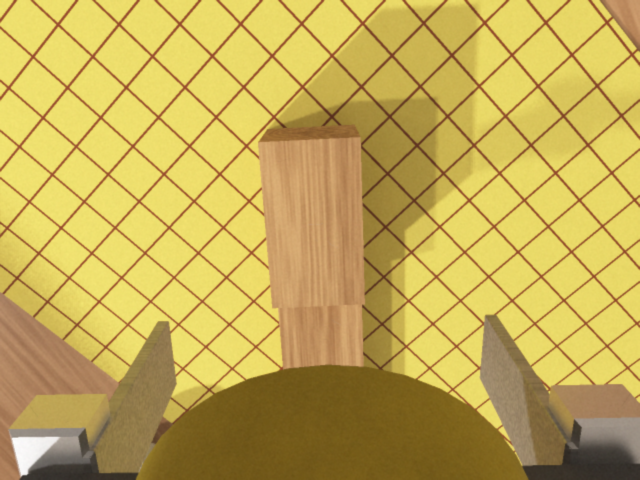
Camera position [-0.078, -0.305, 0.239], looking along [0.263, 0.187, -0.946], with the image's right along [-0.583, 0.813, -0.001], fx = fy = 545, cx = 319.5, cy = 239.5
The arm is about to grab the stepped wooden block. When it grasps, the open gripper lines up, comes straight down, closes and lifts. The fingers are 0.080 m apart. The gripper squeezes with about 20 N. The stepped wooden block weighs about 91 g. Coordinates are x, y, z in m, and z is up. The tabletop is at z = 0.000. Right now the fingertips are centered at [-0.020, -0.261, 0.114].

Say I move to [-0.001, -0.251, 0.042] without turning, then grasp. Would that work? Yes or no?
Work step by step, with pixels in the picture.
Open fingertips: [218, 305] and [418, 301]
Their height above the table: 0.042 m
Way in: clear.
Between the pads: nothing. They close 0.004 m short of it.
Answer: No

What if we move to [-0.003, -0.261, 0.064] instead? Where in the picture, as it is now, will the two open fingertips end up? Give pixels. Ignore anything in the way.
[184, 313] and [409, 309]
